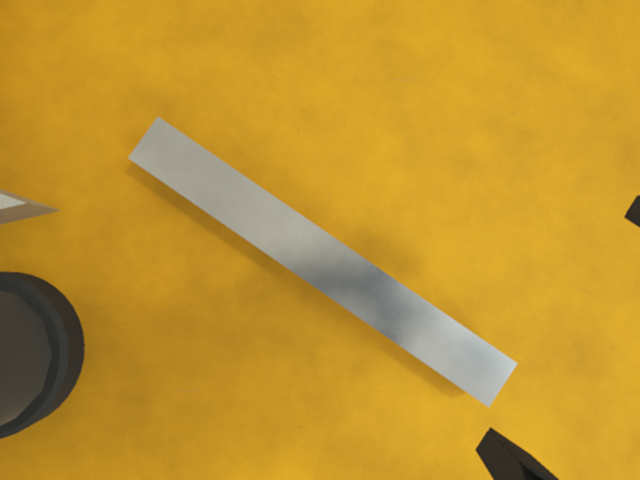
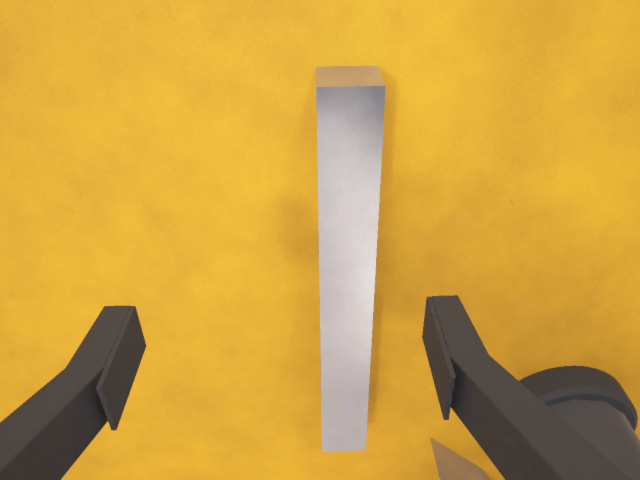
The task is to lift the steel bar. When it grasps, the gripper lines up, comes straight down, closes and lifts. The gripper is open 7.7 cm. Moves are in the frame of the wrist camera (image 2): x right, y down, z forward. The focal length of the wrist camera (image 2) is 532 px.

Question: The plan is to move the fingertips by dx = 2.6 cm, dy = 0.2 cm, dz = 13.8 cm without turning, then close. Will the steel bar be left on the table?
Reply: No.

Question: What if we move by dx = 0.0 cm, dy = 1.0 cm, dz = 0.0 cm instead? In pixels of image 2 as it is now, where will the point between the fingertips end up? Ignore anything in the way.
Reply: [282, 357]

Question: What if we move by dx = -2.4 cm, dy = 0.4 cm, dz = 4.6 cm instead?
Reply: [225, 313]

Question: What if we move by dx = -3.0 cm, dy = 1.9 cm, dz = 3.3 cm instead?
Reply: [201, 362]

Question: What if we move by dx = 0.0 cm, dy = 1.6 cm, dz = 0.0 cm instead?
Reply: [282, 378]
